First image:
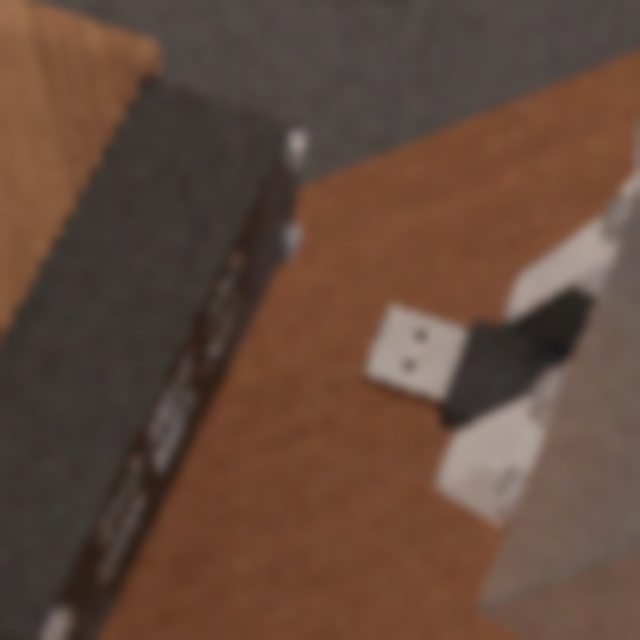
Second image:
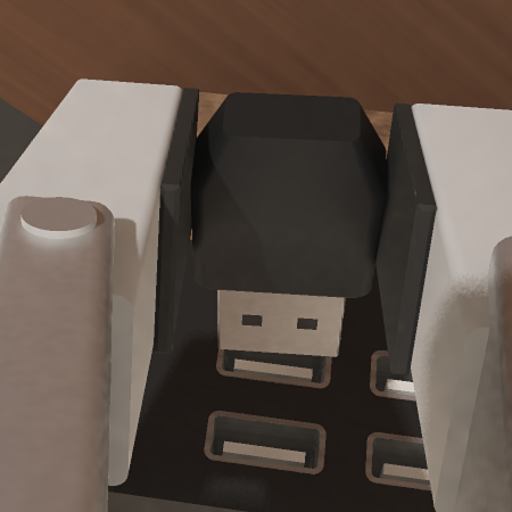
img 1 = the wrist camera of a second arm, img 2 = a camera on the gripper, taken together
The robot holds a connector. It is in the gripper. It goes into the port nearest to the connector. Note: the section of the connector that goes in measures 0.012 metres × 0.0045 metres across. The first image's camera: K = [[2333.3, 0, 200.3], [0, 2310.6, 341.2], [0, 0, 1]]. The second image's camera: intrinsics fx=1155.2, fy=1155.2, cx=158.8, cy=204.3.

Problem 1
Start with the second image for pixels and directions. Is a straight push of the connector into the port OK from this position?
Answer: Not yet. Swing the connector's back end 2° to the right, pivoting on its tip. Roll it 3° clockwise, as seen from its back end. Then push it straight in.
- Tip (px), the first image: (376, 345)
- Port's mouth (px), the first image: (223, 293)
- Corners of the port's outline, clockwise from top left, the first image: (239, 251), (239, 270), (206, 335), (207, 317)
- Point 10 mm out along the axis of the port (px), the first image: (286, 315)
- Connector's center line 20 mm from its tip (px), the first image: (507, 388)
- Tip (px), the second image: (278, 335)
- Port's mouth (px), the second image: (265, 441)
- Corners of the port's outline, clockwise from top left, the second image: (214, 415), (320, 429), (317, 469), (209, 454)
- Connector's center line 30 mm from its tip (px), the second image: (290, 130)
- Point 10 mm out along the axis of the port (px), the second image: (271, 401)
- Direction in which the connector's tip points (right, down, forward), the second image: [0.05, 0.64, 0.77]
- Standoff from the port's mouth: 23.9 mm
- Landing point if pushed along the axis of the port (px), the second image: (263, 441)
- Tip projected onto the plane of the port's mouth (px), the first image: (223, 292)

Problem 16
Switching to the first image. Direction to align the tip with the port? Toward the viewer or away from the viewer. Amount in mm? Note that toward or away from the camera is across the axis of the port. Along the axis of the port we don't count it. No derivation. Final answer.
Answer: Toward, 0.1 mm
